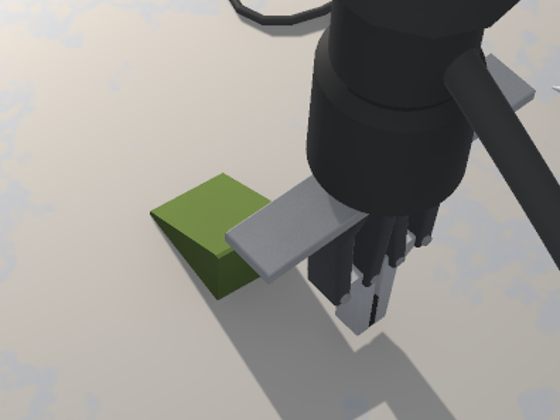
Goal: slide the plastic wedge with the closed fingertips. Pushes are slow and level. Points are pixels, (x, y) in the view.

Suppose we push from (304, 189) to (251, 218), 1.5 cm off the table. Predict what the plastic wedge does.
It slides along with almost no turn.
